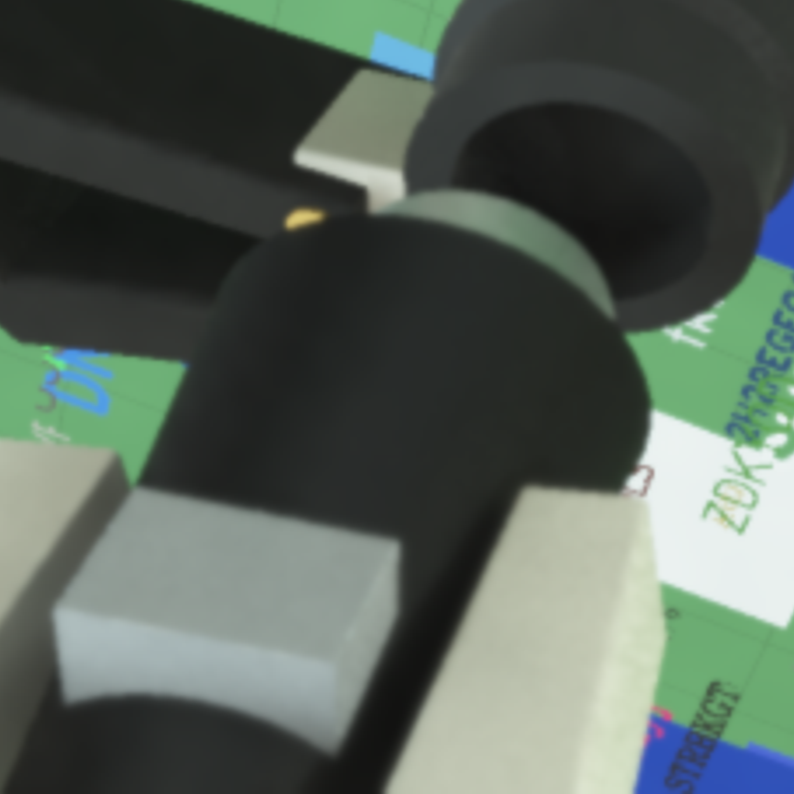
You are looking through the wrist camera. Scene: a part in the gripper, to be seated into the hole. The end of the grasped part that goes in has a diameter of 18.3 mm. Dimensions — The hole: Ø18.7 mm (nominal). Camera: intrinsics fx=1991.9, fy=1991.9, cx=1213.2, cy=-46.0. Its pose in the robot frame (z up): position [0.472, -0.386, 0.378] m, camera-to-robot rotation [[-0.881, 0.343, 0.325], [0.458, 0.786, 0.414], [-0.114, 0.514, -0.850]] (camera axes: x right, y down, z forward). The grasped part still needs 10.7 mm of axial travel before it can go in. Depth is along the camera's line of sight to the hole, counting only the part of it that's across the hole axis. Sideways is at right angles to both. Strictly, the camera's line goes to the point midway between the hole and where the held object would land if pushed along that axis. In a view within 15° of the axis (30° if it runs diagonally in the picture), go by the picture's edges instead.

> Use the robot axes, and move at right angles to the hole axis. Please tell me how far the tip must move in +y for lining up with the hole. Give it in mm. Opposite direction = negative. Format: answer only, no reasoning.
3

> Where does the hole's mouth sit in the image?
(583, 204)

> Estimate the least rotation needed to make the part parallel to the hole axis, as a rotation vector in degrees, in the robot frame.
[-1, -3, 0]

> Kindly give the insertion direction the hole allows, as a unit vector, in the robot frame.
[0.08, -0.08, -0.99]

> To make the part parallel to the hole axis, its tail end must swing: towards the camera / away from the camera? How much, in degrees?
1.5 degrees towards

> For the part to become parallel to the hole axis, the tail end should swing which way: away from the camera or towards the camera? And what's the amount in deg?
1.5 degrees towards

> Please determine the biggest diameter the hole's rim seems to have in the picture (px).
267

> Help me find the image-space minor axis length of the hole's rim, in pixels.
192

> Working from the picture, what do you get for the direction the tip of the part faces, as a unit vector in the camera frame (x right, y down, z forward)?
[0.06, -0.55, 0.84]

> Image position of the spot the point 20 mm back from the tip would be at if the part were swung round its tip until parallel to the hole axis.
(375, 525)

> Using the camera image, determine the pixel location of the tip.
(482, 291)

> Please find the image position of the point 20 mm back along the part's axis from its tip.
(357, 525)

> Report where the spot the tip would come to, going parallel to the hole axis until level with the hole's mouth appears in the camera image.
(528, 188)

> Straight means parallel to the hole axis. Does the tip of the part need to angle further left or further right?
Further left

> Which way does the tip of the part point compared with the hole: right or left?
Right

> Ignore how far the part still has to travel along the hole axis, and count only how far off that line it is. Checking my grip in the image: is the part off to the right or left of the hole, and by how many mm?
Left, 4 mm

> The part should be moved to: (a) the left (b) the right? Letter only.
b
